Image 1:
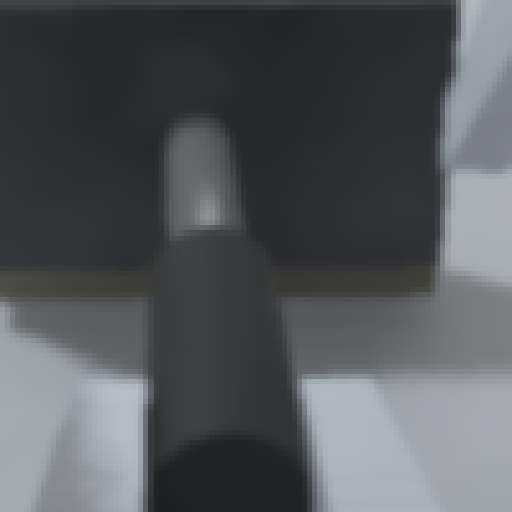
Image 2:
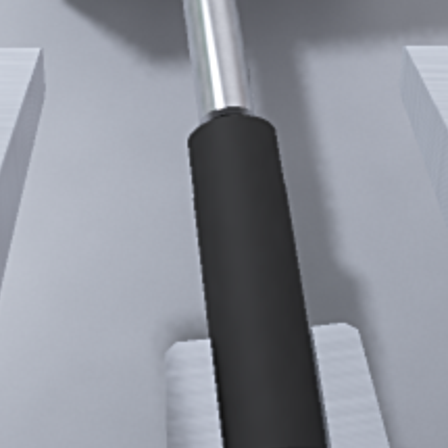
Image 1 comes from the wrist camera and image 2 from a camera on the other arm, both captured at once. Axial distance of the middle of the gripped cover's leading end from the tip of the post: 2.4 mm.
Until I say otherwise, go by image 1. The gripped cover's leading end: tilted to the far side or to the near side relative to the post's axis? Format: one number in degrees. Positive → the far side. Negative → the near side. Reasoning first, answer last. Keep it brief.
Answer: If it were straight, the gripped cover would be seen about 22° from end-on
It's seen about 21° from end-on
Its back end leans 22 - 21 = 1° to the near side, so its leading end points to the far side
Answer: 1
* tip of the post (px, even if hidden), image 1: [209, 277]
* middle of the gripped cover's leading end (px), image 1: [212, 284]
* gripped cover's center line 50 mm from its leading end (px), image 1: [225, 463]
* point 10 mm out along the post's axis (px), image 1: [212, 306]
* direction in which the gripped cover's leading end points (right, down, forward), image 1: [0.01, -0.43, 0.90]
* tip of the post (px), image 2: [228, 126]
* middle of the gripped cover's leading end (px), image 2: [231, 137]
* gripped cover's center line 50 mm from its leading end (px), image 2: [268, 403]
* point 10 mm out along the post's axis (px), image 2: [235, 173]
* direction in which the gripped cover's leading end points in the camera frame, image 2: [-0.09, -0.82, 0.57]
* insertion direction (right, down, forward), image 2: [-0.10, -0.82, 0.57]
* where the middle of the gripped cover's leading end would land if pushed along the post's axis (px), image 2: [230, 125]
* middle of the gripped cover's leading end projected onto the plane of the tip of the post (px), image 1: [211, 277]
